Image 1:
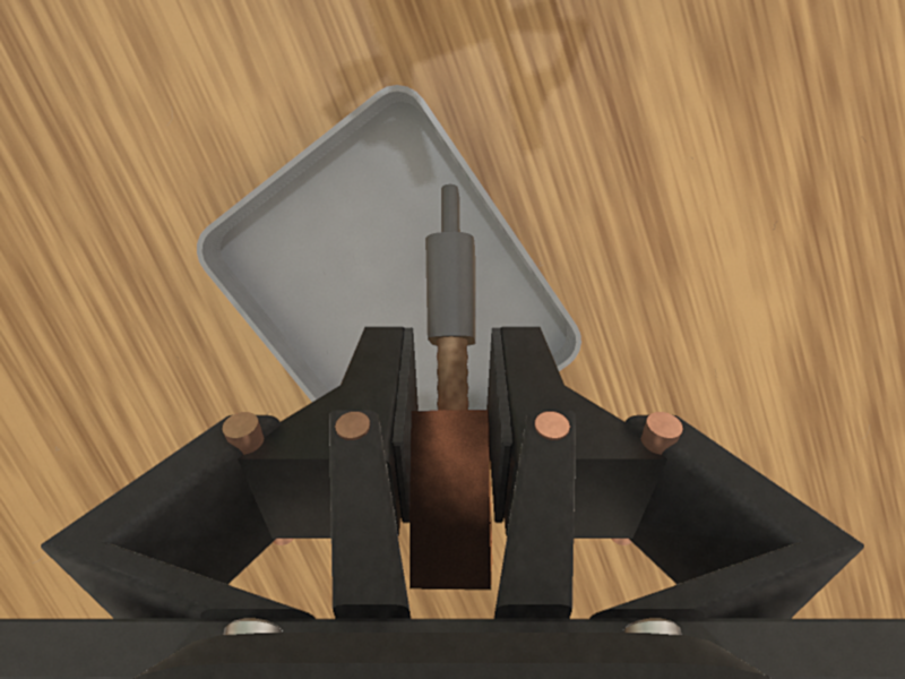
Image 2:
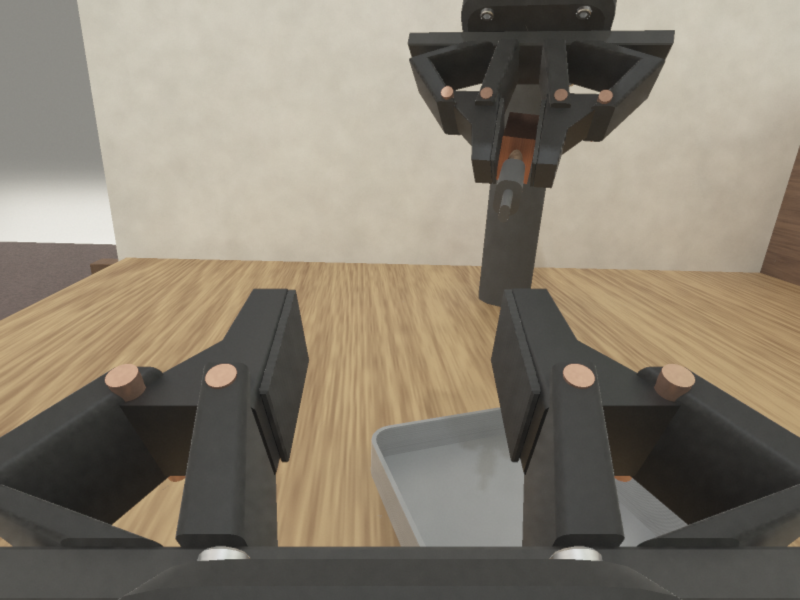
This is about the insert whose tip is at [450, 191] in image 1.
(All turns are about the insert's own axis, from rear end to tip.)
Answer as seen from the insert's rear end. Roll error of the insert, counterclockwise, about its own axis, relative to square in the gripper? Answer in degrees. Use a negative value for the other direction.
+5
